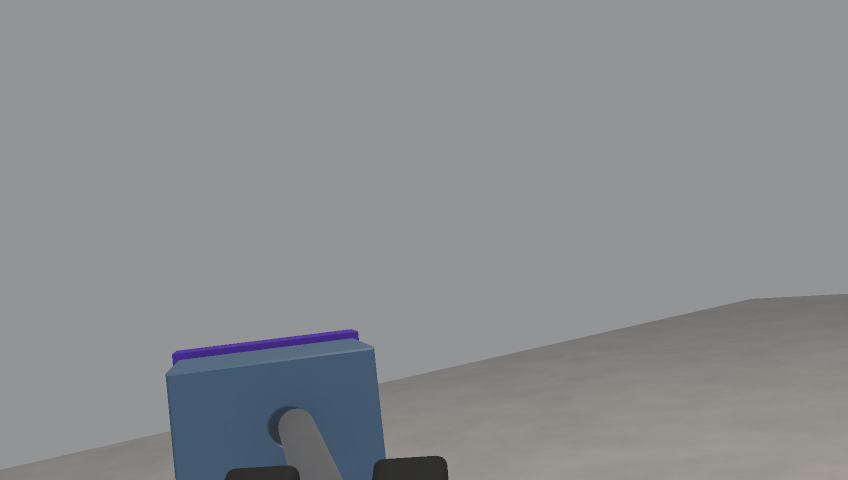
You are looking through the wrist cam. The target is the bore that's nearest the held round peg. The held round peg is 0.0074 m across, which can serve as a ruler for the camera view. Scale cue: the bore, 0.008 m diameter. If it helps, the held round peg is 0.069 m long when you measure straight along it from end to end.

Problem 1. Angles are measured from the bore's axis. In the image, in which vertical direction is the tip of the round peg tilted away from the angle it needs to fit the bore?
Up
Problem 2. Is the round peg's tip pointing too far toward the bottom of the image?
No
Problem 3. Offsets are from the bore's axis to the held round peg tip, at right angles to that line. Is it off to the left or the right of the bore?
right
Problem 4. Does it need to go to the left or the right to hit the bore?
left
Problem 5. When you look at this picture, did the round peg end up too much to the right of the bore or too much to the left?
right
